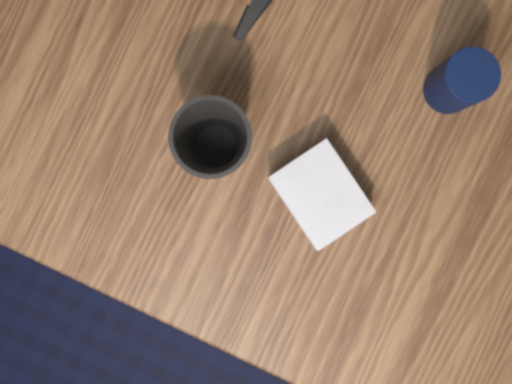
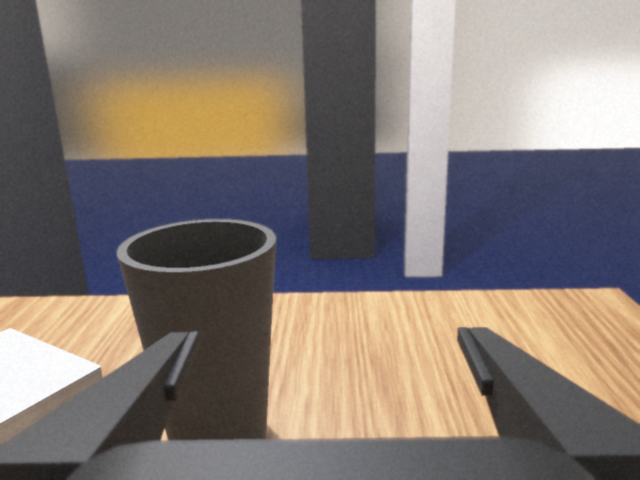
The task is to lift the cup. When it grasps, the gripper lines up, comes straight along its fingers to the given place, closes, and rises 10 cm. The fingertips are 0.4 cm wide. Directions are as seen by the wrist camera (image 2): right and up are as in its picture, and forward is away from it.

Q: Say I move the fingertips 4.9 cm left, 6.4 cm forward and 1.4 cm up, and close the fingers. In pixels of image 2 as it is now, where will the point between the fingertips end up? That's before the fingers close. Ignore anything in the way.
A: (199, 269)

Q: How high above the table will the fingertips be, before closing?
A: 8.4 cm

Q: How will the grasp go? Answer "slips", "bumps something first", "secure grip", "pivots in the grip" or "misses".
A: secure grip
